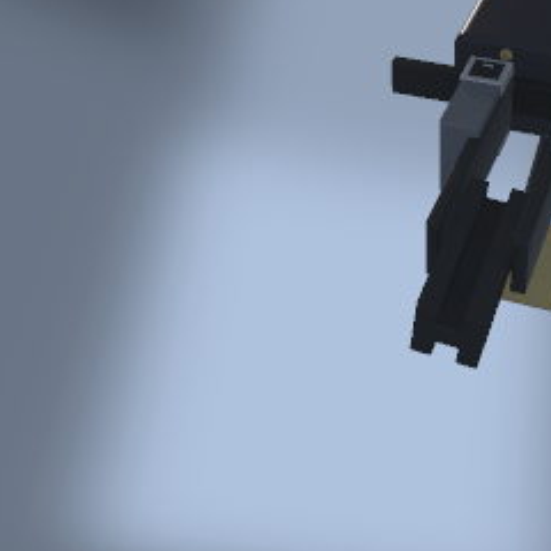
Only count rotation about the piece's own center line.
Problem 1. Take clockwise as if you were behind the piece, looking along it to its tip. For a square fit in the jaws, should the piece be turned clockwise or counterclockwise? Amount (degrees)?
Clockwise, 7.3 degrees
